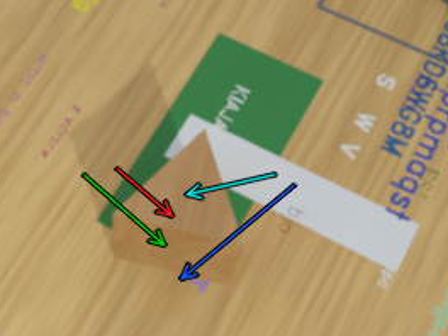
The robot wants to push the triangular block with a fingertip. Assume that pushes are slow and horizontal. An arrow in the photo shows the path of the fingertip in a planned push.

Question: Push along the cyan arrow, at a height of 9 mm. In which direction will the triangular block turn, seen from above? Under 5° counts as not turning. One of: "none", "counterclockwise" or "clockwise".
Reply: counterclockwise

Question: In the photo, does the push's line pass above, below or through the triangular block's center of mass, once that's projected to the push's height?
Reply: Above it

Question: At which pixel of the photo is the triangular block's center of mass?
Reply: [183, 218]

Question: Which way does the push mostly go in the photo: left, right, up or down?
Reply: left

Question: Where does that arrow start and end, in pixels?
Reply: From [274, 174] to [187, 194]
